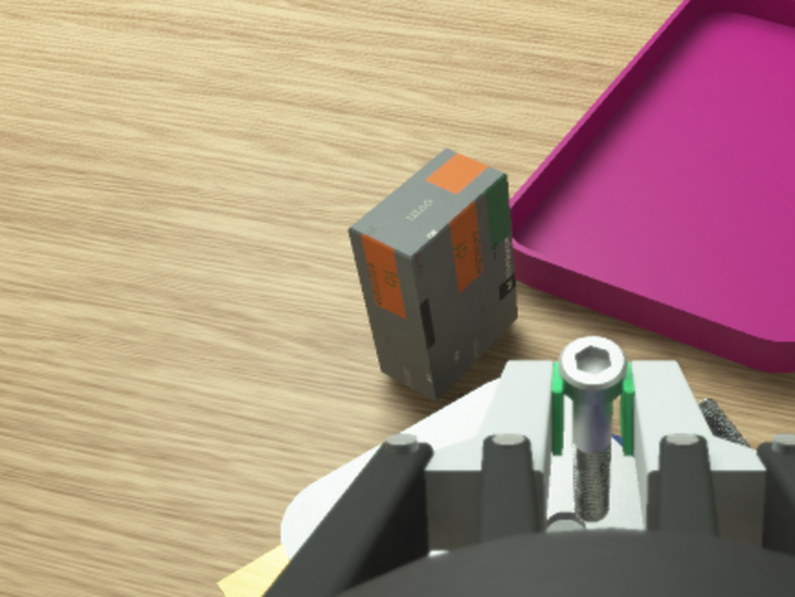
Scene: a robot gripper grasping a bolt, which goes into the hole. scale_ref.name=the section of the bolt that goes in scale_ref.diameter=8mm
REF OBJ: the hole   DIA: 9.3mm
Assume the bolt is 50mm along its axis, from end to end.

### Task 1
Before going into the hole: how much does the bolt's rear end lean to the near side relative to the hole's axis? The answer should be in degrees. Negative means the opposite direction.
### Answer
2

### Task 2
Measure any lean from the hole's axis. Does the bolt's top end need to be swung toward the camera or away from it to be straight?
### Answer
The top end needs to be swung away from the camera.

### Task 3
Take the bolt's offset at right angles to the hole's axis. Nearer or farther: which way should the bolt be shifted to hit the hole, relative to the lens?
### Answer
Nearer

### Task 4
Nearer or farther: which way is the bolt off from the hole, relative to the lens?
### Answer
Farther

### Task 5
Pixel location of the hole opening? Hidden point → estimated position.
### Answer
[565, 529]

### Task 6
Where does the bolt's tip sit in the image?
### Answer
[591, 508]

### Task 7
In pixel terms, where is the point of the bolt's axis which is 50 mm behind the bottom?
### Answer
[592, 360]

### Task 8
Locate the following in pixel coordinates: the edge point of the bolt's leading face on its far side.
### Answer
[590, 493]

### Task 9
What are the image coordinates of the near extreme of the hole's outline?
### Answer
[565, 547]

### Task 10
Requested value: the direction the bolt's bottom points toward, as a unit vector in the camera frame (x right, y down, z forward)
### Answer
[0.00, 0.61, 0.79]

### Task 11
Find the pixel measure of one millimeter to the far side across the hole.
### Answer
3.9

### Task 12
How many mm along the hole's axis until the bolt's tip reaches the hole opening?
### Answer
6.5 mm

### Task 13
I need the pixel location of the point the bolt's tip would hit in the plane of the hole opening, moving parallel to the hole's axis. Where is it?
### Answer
[591, 524]

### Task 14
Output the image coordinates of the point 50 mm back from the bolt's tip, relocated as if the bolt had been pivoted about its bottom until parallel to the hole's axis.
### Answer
[592, 352]
